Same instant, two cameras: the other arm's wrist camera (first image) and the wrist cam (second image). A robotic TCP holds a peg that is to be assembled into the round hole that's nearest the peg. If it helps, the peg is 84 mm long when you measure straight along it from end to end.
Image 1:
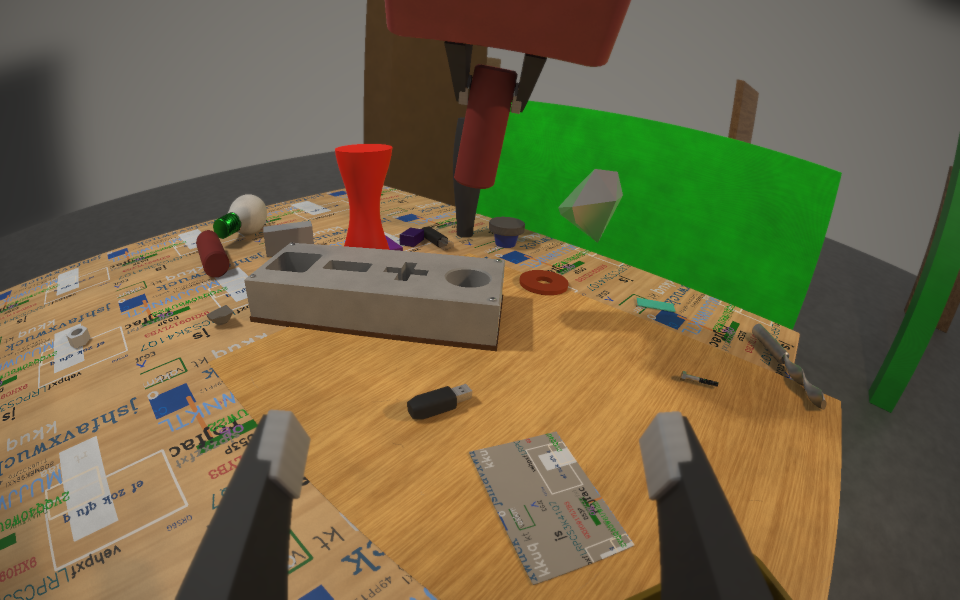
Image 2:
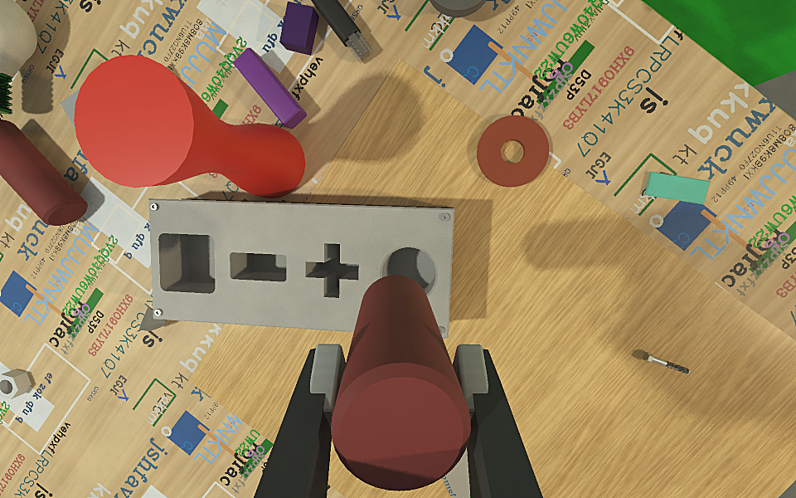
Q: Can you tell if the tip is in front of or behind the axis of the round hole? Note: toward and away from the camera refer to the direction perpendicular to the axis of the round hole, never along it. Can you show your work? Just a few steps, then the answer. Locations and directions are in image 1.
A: Tip at (473, 183), round hole at (468, 276)
Gap along the axis ≈ 74.3 mm
Pushed straight in, it lands at (468, 277)
Its miss has a component of 0.6 px toward the viewer
Scale that way ≈ 0.55 px/mm
Offset = 0.6 / 0.55 = 1.1 mm
Answer: In front
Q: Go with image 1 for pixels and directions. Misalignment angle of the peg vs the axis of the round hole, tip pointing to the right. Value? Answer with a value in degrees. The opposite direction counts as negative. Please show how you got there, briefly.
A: Tip at (473, 183)
50 mm back along its center line: (487, 114)
If it were straight, that would be at (477, 113)
The difference has a component of 9.4 px to the right
At about 1.48 px/mm, that's 9.4 / 1.48 = 6.4 mm
Its tail end leans asin(6.4 / 50) = 7° that way, so its tip points to the left
Answer: -7
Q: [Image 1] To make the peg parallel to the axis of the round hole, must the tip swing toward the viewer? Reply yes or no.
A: Yes
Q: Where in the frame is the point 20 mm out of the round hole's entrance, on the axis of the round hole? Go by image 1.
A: (469, 252)
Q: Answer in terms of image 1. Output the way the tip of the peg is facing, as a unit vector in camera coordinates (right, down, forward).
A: [-0.19, 0.84, 0.51]
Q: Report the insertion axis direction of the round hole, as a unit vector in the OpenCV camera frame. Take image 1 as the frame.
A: [-0.06, 0.88, 0.47]
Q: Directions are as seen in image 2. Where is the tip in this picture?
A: (395, 306)
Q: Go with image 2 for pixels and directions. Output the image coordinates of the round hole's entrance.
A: (408, 274)
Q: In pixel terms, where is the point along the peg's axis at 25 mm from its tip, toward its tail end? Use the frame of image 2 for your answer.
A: (396, 328)
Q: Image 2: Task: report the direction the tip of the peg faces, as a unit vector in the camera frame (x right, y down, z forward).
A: [-0.04, -0.15, 0.99]
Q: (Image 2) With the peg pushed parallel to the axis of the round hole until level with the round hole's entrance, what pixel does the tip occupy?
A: (408, 276)
